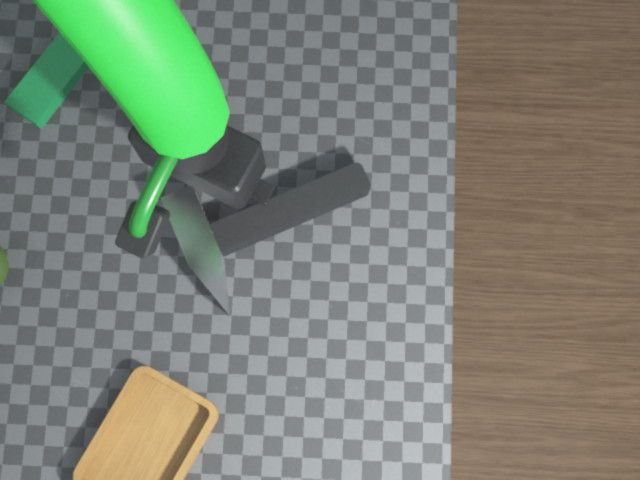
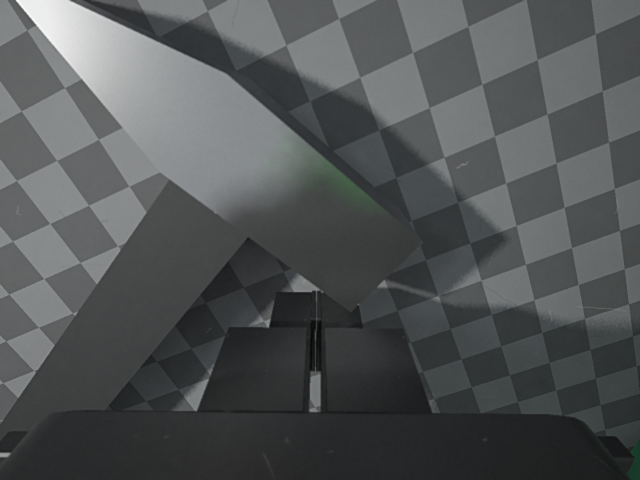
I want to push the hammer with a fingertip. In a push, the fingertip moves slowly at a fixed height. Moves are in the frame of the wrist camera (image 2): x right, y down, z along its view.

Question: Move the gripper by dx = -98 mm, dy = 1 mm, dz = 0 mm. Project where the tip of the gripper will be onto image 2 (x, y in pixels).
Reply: [62, 316]

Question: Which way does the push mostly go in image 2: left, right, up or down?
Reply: left

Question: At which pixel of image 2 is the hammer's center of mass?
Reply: [249, 180]

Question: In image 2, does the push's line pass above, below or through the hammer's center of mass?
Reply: Below it

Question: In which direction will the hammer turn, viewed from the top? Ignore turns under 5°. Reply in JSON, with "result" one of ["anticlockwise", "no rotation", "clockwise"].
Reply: {"result": "clockwise"}
